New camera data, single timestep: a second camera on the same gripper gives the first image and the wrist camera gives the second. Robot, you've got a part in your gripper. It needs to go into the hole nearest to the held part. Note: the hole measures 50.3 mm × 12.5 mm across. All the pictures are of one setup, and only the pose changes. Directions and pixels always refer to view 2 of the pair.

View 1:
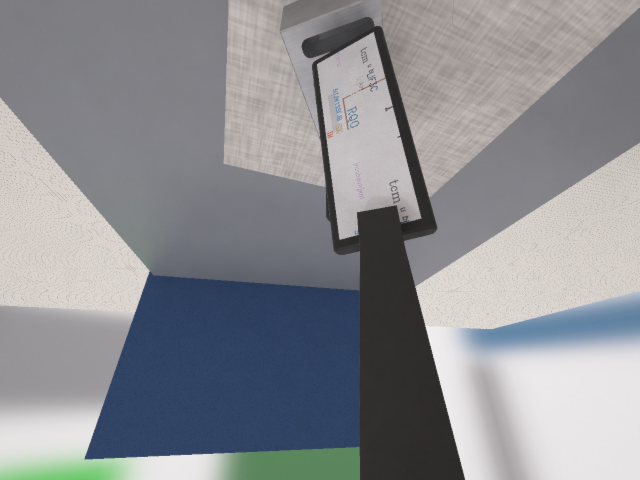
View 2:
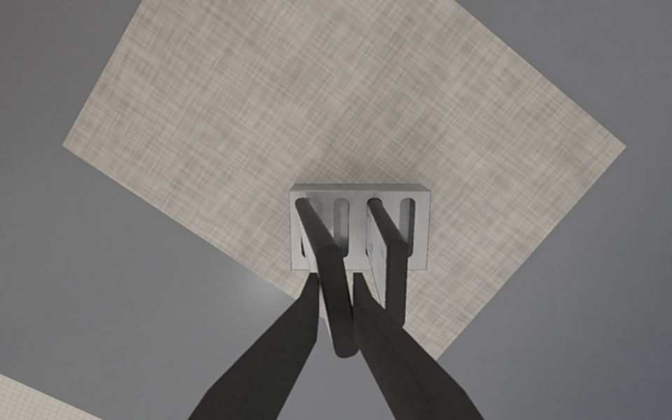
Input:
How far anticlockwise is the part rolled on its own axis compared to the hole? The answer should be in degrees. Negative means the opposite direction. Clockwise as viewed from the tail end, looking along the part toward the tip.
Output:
+10

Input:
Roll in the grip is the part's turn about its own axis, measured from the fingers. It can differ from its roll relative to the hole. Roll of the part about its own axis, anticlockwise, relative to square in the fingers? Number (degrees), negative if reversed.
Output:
+10

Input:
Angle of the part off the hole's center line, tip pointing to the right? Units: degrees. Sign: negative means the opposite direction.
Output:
-9

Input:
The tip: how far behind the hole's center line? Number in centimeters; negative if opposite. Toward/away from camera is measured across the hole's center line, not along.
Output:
-0.49

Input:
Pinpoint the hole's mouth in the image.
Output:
[308, 228]

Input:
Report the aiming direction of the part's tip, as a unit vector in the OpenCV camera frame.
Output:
[-0.17, -0.17, 0.97]

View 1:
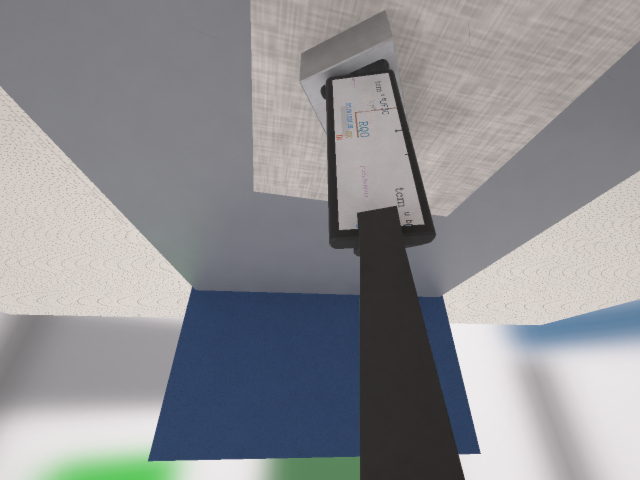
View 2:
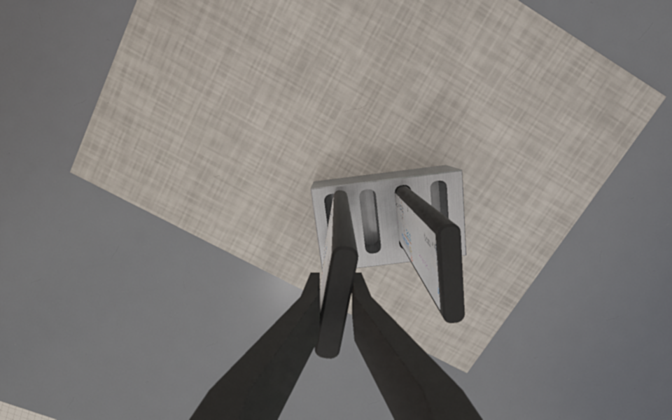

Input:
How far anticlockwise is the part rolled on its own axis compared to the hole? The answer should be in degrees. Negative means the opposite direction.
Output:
-17

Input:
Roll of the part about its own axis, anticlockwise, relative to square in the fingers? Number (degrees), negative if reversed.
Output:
-10

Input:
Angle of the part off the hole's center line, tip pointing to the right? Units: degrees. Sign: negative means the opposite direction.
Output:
0

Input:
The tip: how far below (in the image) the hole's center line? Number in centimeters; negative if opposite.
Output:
-0.41

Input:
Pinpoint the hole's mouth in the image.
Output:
[335, 226]

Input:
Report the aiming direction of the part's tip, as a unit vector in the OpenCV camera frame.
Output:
[0.00, -0.22, 0.98]

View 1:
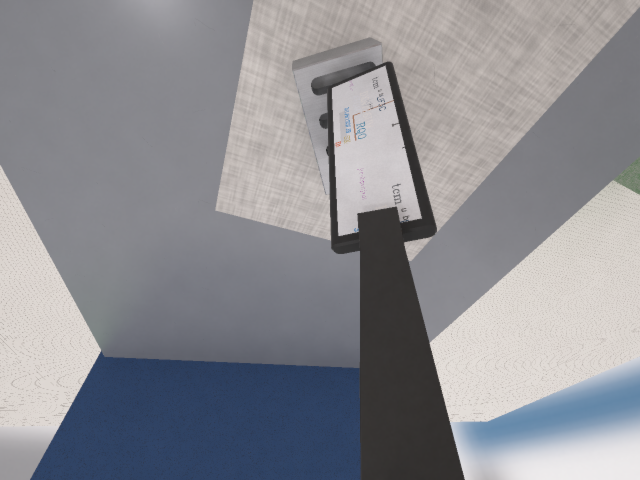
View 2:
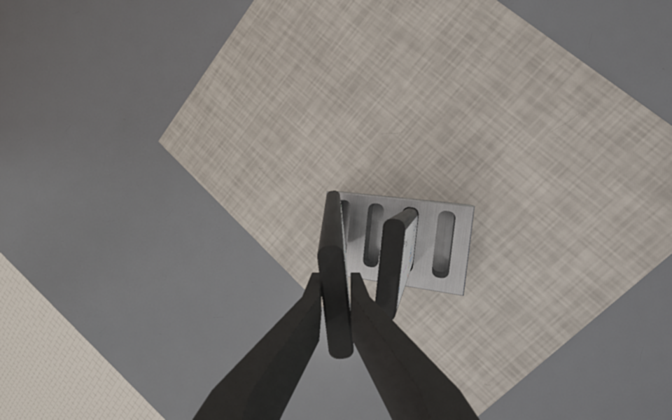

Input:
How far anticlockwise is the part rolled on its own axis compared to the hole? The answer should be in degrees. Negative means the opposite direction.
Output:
+10

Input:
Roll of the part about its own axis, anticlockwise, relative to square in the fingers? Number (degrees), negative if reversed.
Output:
+6

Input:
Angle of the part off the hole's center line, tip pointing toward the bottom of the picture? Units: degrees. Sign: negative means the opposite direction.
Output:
-14

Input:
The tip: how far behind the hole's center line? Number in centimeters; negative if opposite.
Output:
-0.37

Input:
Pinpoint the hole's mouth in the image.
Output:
[340, 231]

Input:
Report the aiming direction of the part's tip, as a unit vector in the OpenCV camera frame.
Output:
[0.00, -0.21, 0.98]

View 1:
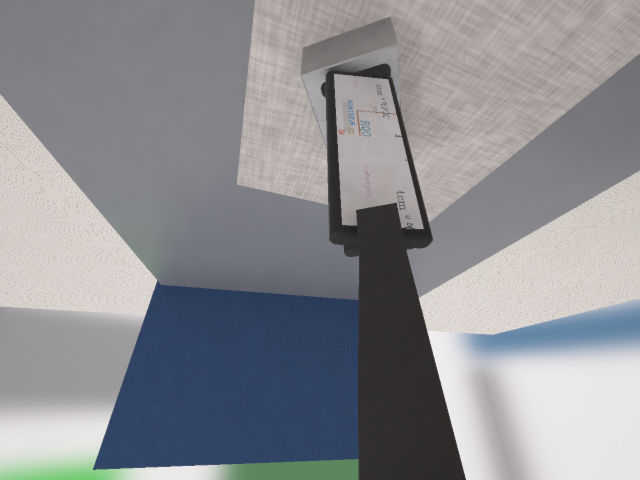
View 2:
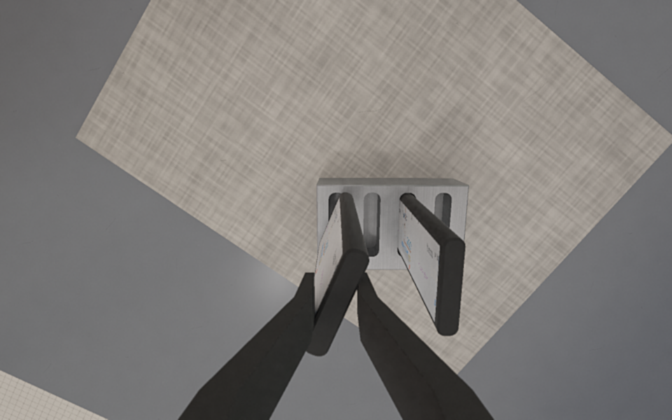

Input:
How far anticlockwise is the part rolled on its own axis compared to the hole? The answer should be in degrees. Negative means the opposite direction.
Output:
-23

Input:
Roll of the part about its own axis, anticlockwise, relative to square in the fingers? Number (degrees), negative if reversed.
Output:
-23

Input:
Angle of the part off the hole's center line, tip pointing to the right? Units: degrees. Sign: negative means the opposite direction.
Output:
-1

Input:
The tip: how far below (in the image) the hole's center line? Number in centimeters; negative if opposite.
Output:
-0.30

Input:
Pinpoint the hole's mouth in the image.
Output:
[336, 225]

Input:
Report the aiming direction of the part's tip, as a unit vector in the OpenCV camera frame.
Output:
[0.00, -0.21, 0.98]
